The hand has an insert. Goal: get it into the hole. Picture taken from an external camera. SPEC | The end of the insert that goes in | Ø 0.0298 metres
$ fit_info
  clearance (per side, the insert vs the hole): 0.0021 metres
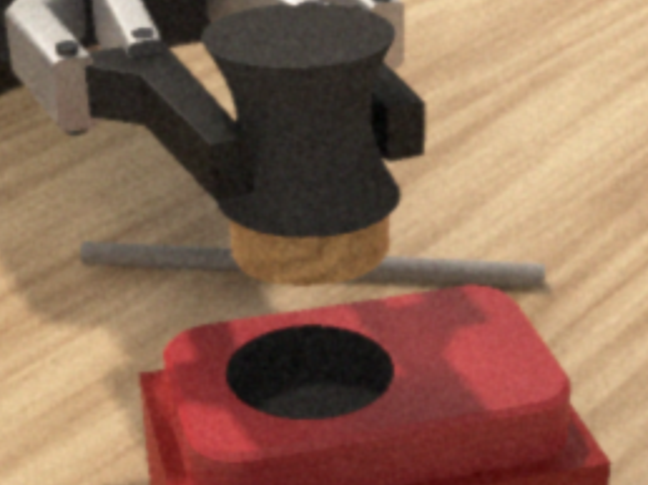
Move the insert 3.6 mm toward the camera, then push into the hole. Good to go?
Not yet. That move goes the wrong way. Tilt the insert's top 5° toward the camera, pivoting on its lower end. Shift the insert 3.6 mm away from the camera. Then slide it straight in.
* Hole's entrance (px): (309, 370)
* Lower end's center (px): (311, 253)
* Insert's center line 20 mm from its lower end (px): (305, 153)
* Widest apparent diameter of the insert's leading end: 149 px
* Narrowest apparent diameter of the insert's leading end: 62 px
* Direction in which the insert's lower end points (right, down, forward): [0.05, 0.90, 0.43]
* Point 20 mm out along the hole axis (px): (307, 284)
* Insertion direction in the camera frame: [0.01, 0.86, 0.51]
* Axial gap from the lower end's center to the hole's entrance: 29.1 mm
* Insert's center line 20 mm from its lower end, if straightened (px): (309, 157)
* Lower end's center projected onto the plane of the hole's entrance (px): (314, 380)
